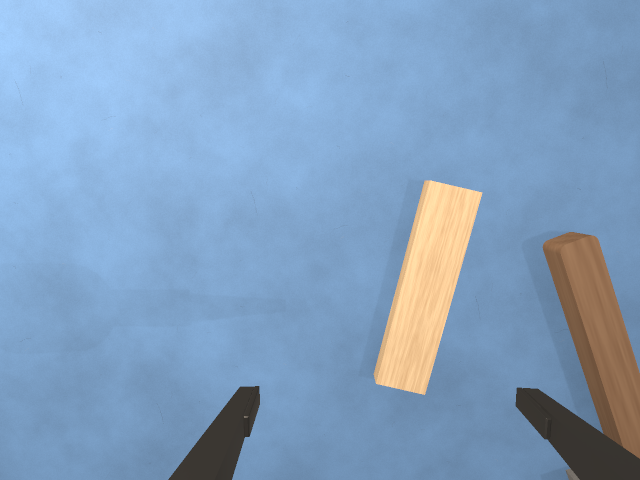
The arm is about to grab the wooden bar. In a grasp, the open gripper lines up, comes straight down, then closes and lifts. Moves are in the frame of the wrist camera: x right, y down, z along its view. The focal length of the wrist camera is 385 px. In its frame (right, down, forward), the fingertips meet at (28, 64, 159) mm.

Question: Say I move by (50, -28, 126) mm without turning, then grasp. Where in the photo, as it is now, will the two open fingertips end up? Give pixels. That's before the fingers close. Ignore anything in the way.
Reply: (353, 289) and (496, 289)

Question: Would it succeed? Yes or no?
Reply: Yes
